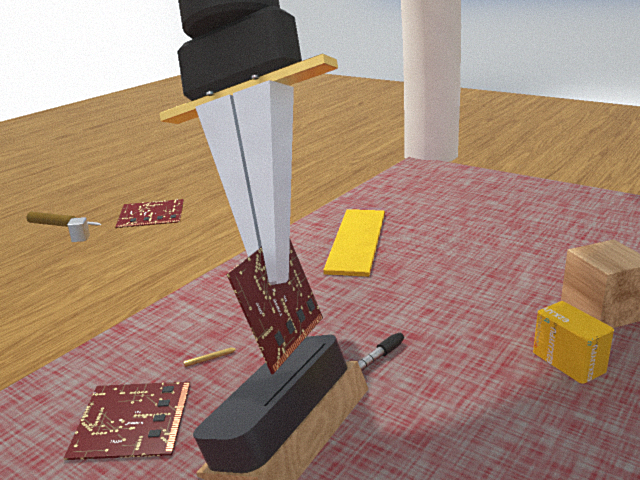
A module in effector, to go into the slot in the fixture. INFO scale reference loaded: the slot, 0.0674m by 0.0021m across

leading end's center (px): (299, 344)
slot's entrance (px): (297, 372)
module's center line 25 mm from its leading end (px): (283, 307)
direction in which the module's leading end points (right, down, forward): [0.37, 0.90, 0.22]
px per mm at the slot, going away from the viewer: 0.7
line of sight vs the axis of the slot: 66.9 deg
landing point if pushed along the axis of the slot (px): (306, 363)
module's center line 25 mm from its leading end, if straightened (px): (283, 307)

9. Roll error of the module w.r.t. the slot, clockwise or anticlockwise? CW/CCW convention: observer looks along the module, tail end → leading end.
anticlockwise

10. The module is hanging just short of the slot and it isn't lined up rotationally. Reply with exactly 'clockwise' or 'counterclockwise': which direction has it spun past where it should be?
counterclockwise

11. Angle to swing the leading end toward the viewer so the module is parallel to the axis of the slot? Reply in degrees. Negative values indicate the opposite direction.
-0.5

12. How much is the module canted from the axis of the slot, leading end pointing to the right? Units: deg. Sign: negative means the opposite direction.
0.7

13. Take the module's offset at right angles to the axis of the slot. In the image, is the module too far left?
No

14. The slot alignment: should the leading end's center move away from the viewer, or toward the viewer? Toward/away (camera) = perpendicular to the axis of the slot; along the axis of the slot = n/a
toward

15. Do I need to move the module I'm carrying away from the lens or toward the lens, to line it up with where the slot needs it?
I need to move it toward the lens.
